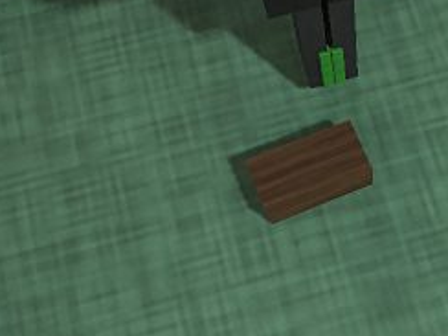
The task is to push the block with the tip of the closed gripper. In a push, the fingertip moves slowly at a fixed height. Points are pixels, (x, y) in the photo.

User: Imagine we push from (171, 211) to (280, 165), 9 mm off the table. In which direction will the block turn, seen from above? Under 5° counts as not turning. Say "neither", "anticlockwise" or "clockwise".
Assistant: clockwise
